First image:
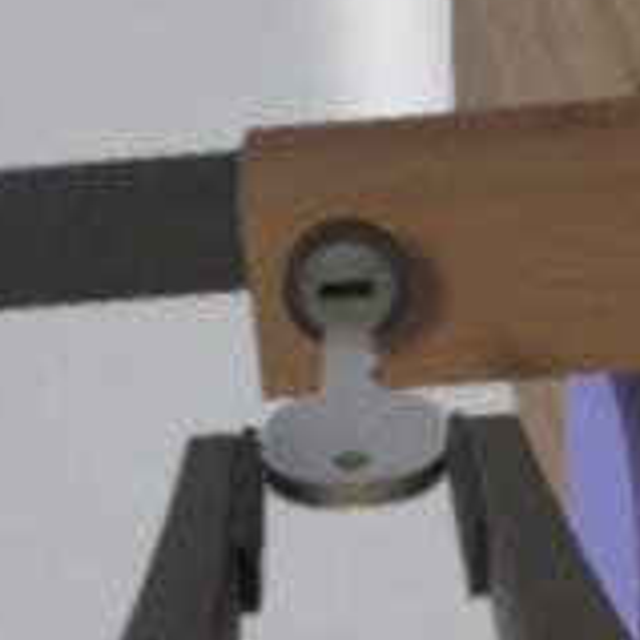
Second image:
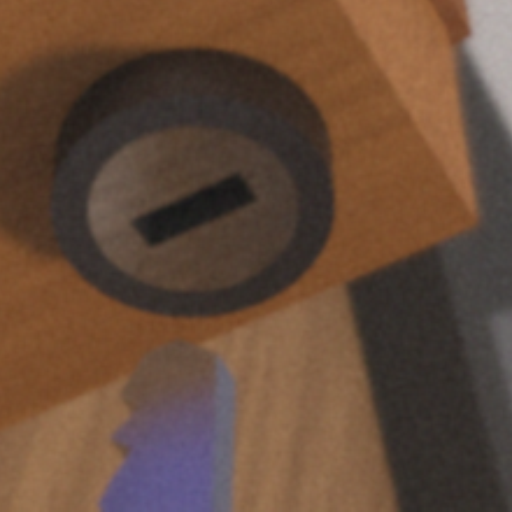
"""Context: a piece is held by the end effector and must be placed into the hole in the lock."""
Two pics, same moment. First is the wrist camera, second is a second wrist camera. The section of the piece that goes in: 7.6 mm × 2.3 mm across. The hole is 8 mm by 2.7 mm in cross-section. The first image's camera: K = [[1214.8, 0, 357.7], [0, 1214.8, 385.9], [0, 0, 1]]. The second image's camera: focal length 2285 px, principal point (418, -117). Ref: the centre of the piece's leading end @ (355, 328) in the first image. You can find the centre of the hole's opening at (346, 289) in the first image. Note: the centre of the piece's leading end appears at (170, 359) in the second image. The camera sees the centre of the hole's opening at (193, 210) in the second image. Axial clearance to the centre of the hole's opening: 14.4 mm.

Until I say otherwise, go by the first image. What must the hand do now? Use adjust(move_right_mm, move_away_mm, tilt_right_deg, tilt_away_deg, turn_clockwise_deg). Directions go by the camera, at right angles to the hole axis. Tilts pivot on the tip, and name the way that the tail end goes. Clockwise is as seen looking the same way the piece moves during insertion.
adjust(-1.1, -0.9, 1, -6, -1)
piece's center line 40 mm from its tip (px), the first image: (354, 492)
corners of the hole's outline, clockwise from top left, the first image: (317, 282), (373, 278), (375, 296), (319, 301)
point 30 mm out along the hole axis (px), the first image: (347, 364)
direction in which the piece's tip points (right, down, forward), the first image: [0.00, -0.46, 0.89]
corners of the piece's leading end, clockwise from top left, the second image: (144, 353), (178, 338), (196, 366), (162, 380)
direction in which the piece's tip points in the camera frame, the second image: [-0.06, -0.43, 0.90]
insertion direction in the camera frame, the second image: [-0.08, -0.51, 0.85]
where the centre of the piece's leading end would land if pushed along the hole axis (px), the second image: (172, 206)
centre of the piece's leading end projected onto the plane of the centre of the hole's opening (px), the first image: (354, 295)
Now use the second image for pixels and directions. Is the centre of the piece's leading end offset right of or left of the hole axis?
left
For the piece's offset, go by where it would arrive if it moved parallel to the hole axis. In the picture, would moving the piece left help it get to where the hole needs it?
No
